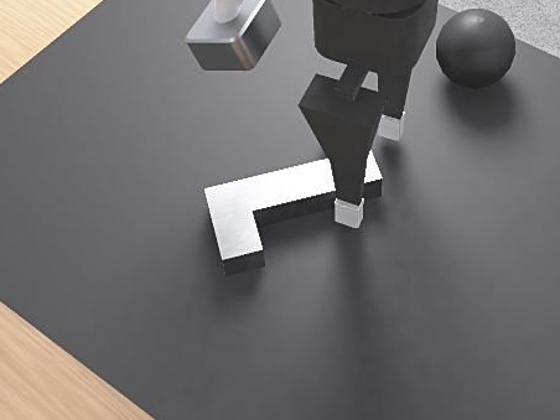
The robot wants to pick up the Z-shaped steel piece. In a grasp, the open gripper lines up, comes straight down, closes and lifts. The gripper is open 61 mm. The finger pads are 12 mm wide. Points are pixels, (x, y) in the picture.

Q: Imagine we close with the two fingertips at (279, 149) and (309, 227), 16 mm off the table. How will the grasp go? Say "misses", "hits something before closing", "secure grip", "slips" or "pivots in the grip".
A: secure grip
